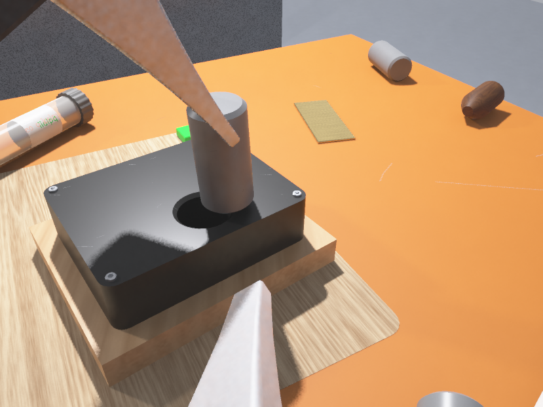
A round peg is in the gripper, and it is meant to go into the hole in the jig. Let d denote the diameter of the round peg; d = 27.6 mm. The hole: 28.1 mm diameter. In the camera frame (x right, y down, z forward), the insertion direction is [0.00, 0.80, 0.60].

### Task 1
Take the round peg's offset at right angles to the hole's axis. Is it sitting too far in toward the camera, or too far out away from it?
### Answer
Too far out away from it

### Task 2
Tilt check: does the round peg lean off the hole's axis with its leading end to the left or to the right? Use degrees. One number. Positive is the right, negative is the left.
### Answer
3

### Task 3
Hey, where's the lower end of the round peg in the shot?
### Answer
x=227, y=199

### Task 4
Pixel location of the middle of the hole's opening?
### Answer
x=203, y=208

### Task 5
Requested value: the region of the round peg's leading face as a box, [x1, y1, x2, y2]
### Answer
[205, 185, 250, 213]

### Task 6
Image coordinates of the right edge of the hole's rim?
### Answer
x=231, y=206

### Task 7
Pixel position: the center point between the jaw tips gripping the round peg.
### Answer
x=220, y=128

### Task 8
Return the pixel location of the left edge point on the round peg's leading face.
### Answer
x=205, y=201

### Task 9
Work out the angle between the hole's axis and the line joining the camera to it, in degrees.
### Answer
53

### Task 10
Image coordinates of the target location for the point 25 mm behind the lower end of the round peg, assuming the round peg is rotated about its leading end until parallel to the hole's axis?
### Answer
x=225, y=157

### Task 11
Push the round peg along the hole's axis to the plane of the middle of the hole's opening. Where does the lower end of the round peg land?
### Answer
x=228, y=203
